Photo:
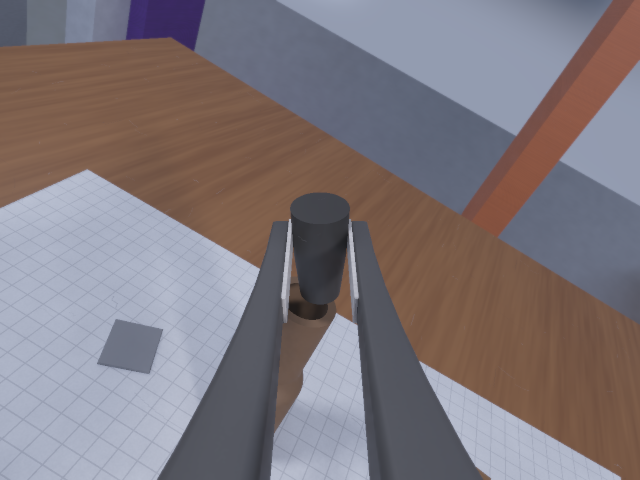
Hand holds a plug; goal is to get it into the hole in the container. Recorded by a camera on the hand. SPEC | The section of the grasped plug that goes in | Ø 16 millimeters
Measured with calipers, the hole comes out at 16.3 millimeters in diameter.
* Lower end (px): (320, 290)
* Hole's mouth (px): (305, 300)
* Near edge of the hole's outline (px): (297, 315)
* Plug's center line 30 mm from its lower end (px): (320, 212)
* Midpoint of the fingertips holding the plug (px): (320, 230)
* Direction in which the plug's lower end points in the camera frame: [0.00, 0.81, 0.59]
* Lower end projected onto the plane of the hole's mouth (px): (311, 305)
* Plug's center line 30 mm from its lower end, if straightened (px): (359, 219)
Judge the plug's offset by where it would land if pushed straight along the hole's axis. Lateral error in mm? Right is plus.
2.6 mm
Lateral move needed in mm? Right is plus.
-2.6 mm
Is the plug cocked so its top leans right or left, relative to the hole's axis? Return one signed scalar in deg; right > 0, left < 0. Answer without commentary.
-21
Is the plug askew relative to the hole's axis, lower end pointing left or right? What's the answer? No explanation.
Right
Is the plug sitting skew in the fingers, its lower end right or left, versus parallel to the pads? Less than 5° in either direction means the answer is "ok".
ok
